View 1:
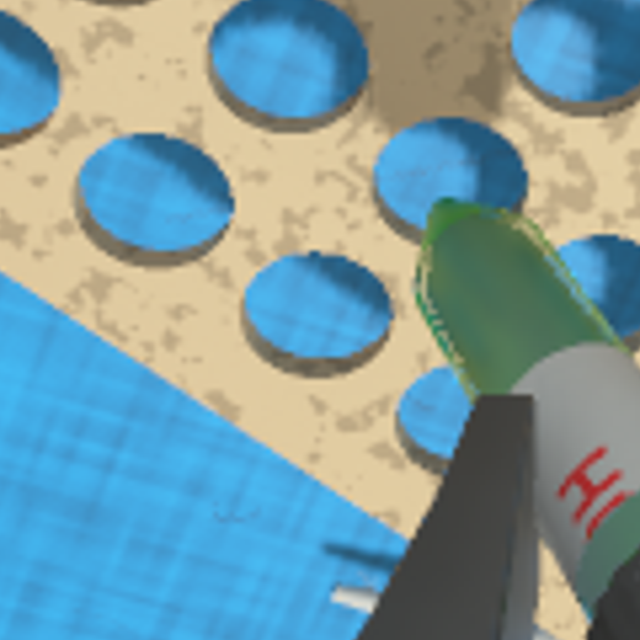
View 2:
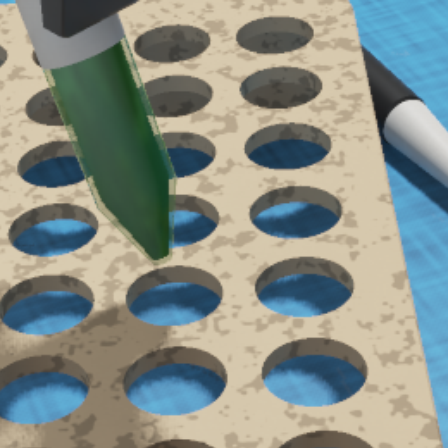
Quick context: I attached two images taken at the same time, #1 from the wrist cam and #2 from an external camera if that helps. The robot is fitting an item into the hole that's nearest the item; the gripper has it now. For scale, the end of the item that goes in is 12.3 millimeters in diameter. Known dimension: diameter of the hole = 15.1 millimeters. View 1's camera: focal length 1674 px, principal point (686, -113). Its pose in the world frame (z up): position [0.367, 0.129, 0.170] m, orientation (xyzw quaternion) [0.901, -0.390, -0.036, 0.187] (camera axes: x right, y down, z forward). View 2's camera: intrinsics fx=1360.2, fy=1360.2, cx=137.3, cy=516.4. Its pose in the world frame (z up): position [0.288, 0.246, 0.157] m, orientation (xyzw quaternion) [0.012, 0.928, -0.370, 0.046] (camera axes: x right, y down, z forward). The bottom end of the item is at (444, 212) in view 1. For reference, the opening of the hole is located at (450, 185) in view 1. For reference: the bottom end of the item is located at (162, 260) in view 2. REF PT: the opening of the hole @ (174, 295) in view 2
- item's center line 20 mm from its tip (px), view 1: (517, 328)
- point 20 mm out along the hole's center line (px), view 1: (438, 310)
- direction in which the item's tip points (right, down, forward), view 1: [-0.42, -0.31, 0.85]
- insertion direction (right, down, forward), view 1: [-0.08, -0.37, 0.93]
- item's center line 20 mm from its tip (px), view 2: (114, 134)
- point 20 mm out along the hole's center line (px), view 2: (163, 182)
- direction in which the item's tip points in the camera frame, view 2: [0.34, 0.80, 0.50]
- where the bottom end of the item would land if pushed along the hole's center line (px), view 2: (166, 300)
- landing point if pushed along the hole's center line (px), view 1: (448, 169)
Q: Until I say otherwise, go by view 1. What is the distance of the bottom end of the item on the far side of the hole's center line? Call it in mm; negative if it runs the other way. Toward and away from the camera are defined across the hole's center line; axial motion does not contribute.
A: -1.8
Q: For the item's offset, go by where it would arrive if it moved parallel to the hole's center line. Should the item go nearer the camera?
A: No
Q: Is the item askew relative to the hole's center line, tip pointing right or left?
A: left
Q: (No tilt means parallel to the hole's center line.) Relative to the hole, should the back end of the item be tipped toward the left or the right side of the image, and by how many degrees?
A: Toward the left side, 20.0 degrees
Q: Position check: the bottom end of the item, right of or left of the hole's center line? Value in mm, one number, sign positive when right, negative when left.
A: -0.3
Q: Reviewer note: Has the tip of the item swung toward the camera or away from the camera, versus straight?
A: The tip has swung 4.3° away from the camera.
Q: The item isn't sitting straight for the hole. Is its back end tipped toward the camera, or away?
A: Toward
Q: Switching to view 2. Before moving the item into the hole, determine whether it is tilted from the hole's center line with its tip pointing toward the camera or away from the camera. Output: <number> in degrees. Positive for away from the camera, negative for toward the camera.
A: -14.8
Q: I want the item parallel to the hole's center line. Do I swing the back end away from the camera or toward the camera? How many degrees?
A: 14.8° toward
